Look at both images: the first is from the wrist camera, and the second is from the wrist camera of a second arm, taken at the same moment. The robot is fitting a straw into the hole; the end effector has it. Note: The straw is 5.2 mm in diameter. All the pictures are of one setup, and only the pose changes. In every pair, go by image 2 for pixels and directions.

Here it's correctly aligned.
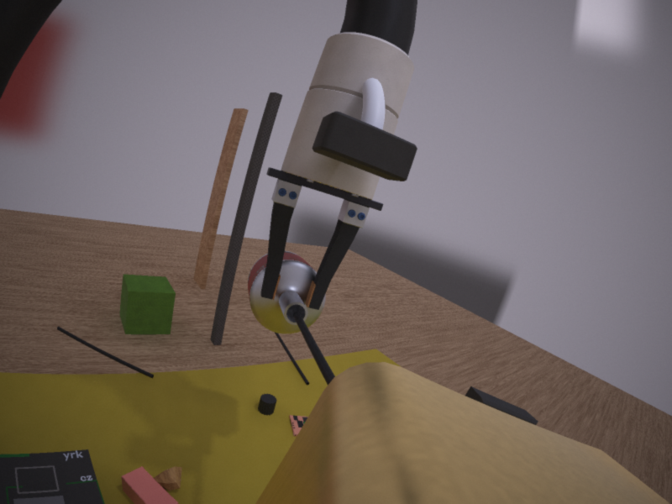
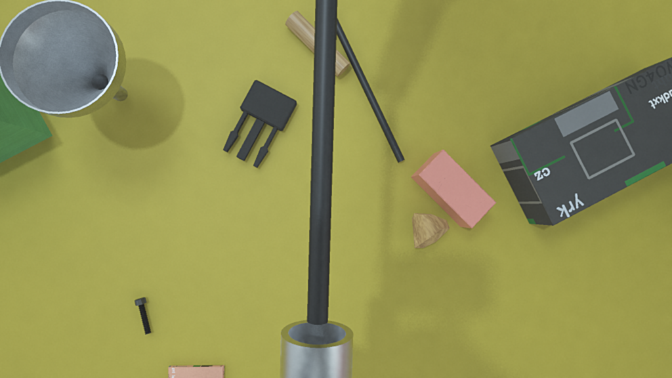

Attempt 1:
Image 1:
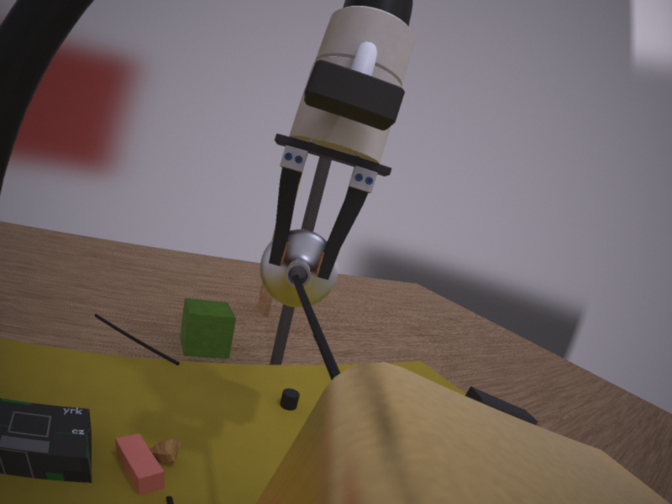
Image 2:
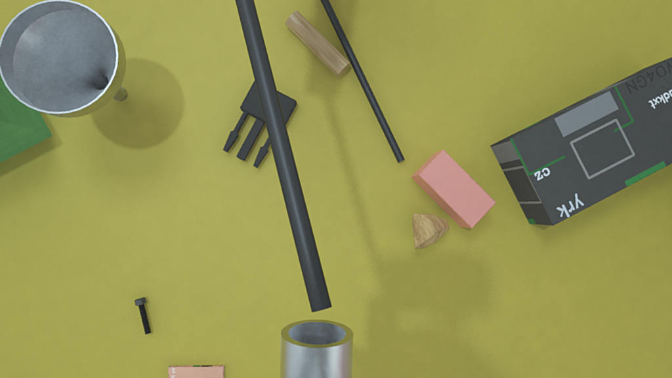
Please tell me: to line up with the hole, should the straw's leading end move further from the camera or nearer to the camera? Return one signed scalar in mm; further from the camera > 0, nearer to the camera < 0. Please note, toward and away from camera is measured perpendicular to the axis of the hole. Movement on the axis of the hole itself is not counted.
-1.3
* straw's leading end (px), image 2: [321, 309]
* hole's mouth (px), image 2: [317, 332]

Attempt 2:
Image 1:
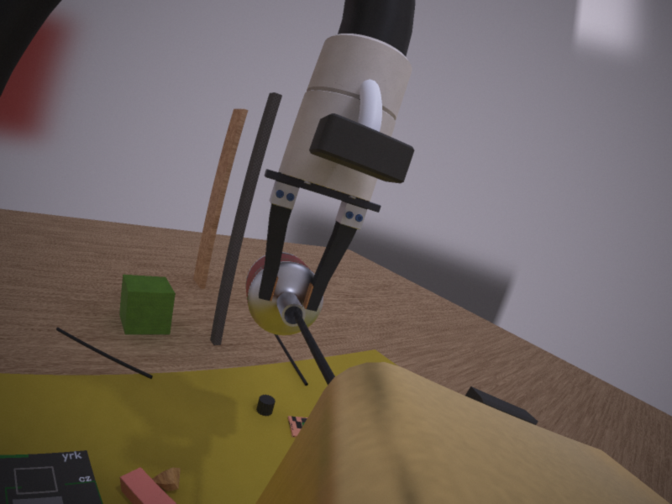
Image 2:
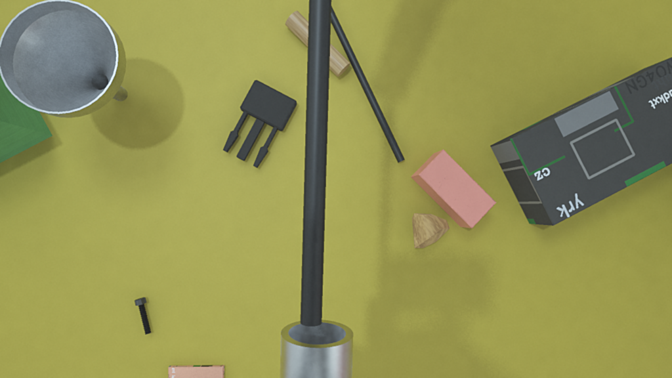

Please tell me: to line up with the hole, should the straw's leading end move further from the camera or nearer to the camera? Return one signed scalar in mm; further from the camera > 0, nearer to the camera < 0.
1.6
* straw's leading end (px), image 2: [311, 322]
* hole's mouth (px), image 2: [317, 332]
